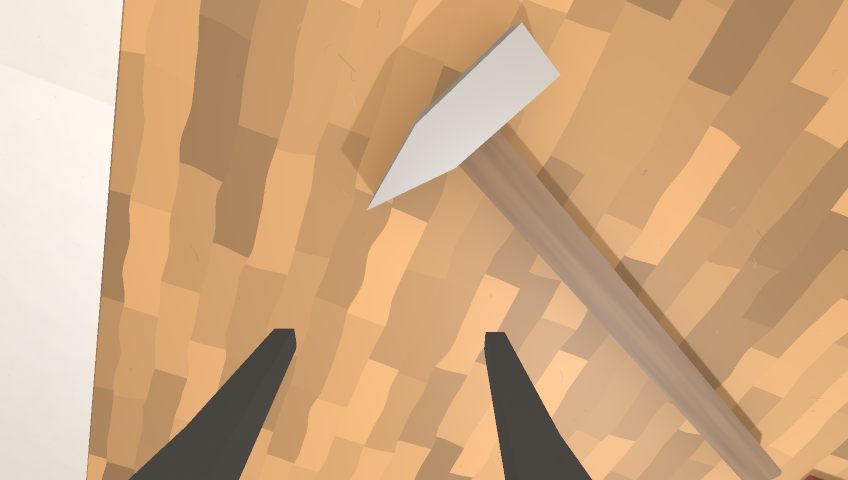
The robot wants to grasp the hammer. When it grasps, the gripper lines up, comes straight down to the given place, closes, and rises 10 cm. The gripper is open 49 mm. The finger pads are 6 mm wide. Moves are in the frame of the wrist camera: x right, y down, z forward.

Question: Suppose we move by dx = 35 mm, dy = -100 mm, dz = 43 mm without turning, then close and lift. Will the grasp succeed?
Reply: No.
